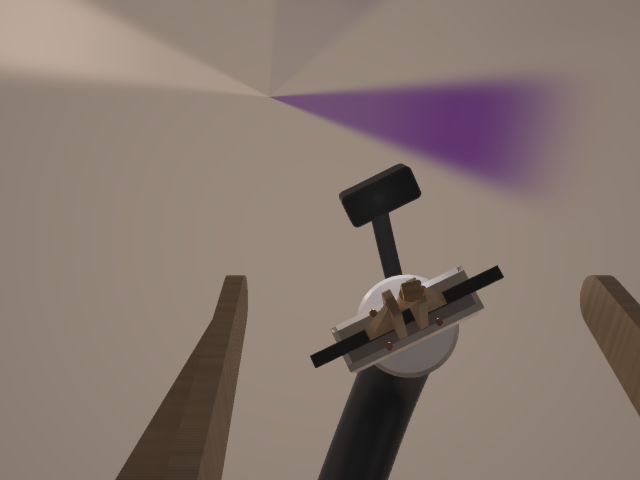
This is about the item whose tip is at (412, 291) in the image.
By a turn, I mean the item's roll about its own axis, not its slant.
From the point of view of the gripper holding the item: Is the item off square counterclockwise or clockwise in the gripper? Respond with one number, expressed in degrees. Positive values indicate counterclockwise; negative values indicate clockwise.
14
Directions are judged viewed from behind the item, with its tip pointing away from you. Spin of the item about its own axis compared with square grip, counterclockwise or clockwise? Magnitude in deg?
14° counterclockwise
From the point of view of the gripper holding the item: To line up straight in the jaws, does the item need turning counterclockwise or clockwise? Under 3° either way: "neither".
Clockwise
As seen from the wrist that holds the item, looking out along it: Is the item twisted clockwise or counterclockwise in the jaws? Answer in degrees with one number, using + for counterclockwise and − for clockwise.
14
